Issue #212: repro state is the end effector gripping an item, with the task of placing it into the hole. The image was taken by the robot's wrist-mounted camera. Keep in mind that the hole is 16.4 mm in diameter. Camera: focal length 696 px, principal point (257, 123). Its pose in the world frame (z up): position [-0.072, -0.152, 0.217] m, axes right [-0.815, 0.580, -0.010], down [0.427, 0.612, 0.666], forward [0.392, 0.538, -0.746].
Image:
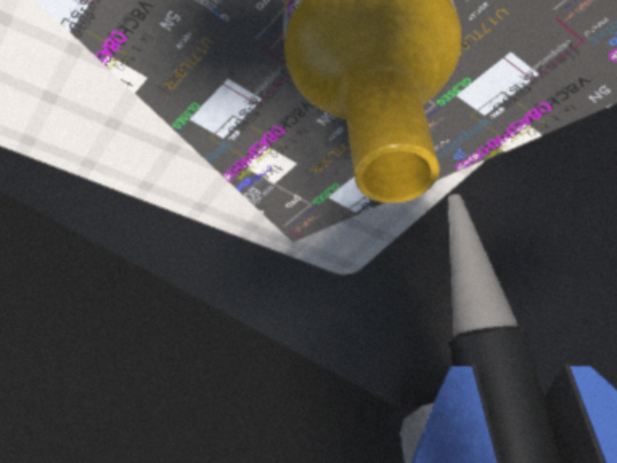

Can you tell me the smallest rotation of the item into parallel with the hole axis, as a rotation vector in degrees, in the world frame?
[20, -8, 0]
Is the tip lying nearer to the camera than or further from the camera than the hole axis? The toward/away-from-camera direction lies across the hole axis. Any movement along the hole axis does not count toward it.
Nearer
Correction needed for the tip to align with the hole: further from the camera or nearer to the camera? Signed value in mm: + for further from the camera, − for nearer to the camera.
+11
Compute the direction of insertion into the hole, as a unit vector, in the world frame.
[0.00, 0.00, -1.00]
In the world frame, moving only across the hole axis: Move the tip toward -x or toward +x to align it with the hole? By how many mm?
+x, 14 mm
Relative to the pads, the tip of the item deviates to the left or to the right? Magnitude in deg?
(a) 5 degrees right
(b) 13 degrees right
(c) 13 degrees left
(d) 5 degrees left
d
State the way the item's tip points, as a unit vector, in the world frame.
[-0.13, -0.35, -0.93]
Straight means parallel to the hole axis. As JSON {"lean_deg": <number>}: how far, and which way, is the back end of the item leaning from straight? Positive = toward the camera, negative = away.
{"lean_deg": -22}
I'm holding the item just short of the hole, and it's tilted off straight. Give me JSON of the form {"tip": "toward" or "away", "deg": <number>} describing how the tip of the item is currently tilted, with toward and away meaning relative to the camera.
{"tip": "toward", "deg": 22}
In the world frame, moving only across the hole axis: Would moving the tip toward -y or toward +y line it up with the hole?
+y
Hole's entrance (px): (396, 175)
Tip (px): (454, 196)
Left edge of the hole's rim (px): (363, 182)
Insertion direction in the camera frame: [0.01, -0.67, 0.75]
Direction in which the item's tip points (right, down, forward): [-0.09, -0.89, 0.46]
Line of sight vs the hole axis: 47 degrees
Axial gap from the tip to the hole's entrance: 20 mm
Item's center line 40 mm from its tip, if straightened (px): (503, 378)
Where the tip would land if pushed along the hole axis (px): (437, 132)
